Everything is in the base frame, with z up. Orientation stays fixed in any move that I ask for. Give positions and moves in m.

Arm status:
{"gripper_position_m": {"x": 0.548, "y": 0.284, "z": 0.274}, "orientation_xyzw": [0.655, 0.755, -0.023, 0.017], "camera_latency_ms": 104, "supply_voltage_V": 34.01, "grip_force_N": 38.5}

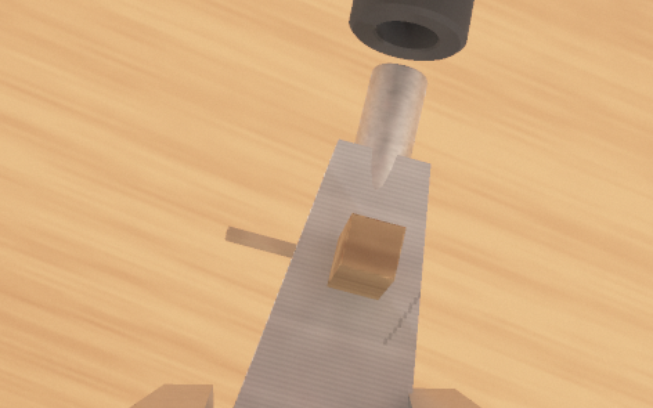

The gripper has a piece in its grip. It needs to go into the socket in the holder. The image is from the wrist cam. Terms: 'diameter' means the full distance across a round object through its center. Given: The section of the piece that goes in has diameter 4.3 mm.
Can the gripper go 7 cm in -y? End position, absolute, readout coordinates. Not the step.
{"x": 0.548, "y": 0.214, "z": 0.274}
